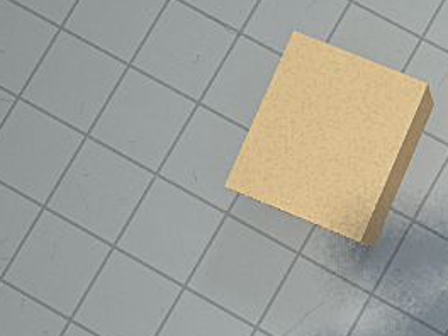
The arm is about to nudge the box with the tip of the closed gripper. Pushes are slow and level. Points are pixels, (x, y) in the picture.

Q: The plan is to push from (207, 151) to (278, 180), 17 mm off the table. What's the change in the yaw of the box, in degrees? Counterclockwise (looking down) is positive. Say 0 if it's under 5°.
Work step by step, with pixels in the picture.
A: In the picture, it goes mostly right.
The center of mass is at (335, 143).
The push's line passes below the center of mass.
Pushing right, below the center of mass, turns it counterclockwise.
Answer: 22
